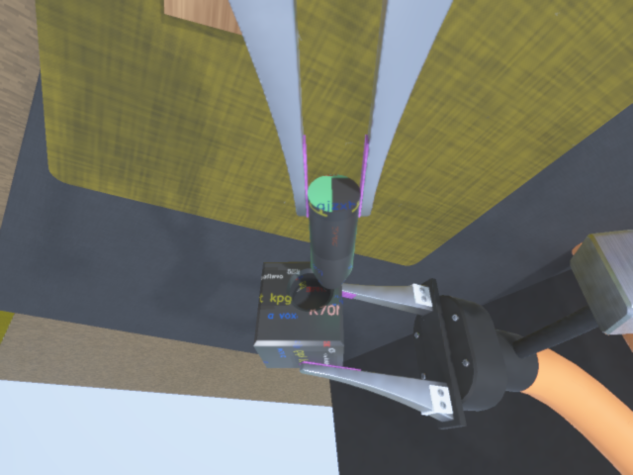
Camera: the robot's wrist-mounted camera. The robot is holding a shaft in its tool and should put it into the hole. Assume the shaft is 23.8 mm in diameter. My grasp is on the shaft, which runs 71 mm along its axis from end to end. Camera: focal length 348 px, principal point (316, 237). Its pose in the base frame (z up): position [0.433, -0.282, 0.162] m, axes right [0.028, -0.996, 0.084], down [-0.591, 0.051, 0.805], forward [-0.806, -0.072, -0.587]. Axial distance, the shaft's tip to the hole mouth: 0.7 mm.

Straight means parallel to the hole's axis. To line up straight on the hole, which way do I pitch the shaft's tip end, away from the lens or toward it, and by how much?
Away from the lens, 4°
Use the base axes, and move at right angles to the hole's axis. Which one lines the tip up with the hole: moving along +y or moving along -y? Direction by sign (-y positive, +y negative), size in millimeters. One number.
-13.3
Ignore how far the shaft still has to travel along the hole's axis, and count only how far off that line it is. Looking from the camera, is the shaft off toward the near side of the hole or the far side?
Far side
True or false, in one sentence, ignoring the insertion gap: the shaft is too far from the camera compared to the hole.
True, it is too far from the camera.
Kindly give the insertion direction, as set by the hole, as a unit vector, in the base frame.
[-1.00, -0.07, -0.02]
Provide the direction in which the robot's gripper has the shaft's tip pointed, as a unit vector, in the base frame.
[-1.00, -0.04, 0.05]
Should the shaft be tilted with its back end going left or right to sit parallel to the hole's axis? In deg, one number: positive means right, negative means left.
-2
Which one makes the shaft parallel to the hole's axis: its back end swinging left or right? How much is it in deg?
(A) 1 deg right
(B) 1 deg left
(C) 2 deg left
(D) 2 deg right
C
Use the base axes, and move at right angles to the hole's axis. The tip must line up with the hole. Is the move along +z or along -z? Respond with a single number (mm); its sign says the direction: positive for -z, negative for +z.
-6.0
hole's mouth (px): (310, 289)
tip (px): (331, 277)
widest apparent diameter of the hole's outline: 41 px
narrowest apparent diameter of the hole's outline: 37 px
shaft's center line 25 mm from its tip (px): (332, 253)
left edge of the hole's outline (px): (289, 290)
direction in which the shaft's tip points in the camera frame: [0.02, 0.62, 0.78]
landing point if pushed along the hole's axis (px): (331, 278)
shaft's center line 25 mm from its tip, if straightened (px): (331, 256)
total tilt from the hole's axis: 4 deg
